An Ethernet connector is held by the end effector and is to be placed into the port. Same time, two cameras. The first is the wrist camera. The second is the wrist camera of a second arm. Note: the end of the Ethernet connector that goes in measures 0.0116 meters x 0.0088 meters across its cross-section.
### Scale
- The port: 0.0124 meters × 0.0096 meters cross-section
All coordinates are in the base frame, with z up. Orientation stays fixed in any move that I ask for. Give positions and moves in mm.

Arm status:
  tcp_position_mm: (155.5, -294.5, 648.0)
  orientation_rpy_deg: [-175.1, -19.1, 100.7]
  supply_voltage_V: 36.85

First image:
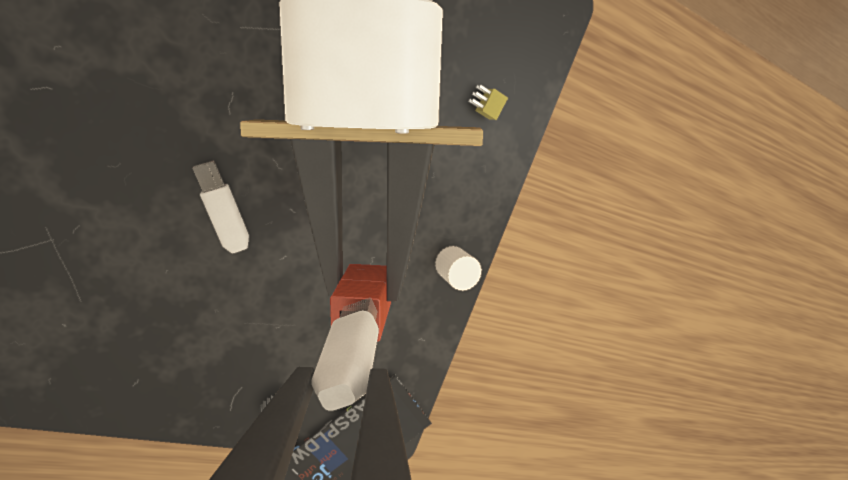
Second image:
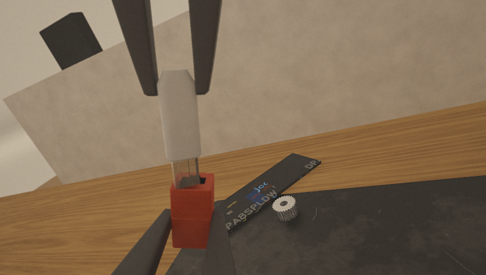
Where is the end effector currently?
(155.5, -294.5, 648.0)
